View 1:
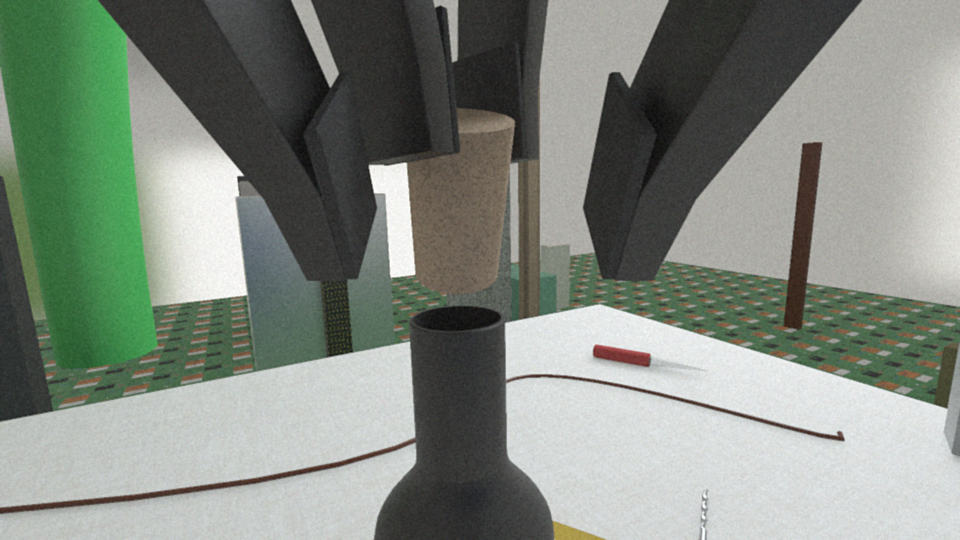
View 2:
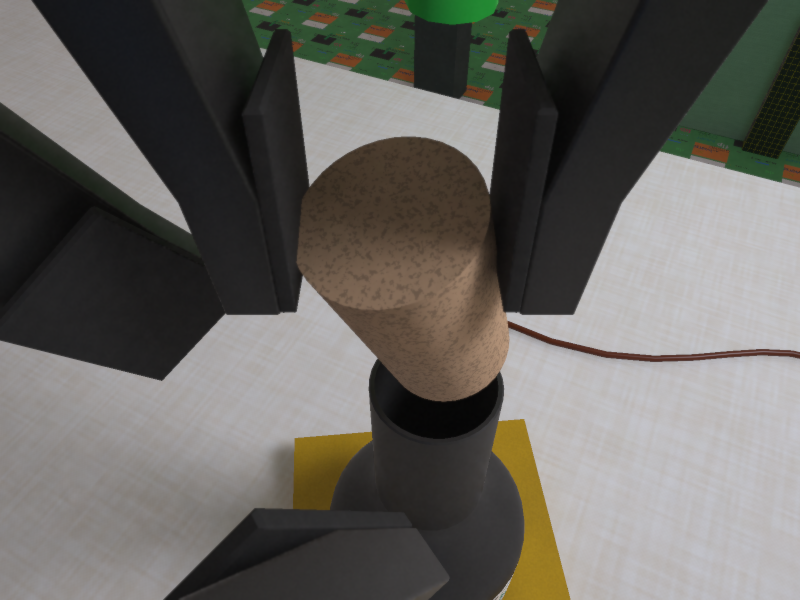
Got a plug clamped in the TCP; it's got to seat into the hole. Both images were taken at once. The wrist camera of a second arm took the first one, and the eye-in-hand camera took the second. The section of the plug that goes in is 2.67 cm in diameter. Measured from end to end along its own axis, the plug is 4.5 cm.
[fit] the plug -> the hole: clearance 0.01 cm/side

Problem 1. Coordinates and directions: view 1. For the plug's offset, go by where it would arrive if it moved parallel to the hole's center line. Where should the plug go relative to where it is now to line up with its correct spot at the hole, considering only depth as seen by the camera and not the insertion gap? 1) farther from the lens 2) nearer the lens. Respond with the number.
2
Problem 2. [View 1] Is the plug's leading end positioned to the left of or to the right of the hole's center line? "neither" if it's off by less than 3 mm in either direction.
neither
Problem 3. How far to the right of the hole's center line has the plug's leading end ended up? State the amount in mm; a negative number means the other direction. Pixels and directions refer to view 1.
0.3
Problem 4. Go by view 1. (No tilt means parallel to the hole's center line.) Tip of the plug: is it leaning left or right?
Left.
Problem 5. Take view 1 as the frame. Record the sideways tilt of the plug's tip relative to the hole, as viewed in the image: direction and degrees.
Left, 3°
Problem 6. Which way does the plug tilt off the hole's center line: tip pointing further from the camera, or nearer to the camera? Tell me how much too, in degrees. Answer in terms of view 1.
further, 20°
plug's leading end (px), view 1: [456, 271]
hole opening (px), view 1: [457, 317]
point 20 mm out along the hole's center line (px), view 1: [455, 252]
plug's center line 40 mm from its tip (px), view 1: [458, 139]
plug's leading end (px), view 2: [446, 340]
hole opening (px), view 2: [436, 383]
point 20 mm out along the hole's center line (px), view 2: [440, 325]
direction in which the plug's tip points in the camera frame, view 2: [0.25, 0.44, 0.86]
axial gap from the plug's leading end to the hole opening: 14.0 mm
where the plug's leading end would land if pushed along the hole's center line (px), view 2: [443, 380]
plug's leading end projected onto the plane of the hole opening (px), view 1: [458, 315]
